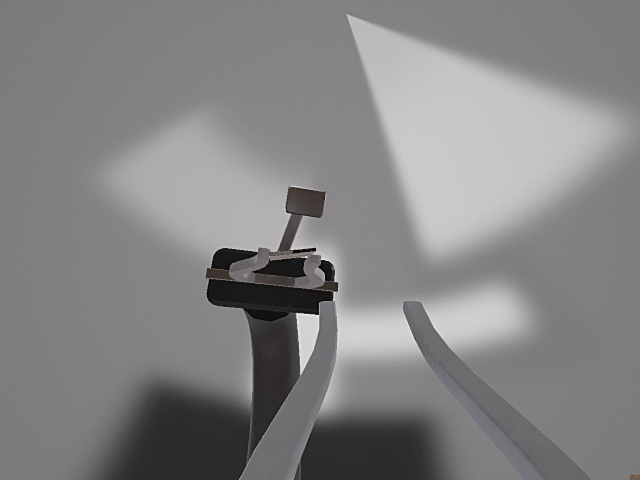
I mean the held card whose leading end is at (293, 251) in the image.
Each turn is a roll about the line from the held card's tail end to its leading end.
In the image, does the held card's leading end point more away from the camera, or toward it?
Toward
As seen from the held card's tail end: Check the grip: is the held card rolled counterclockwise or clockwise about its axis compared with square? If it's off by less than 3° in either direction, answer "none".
Clockwise
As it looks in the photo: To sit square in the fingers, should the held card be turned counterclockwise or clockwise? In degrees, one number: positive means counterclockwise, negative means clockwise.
-13.0
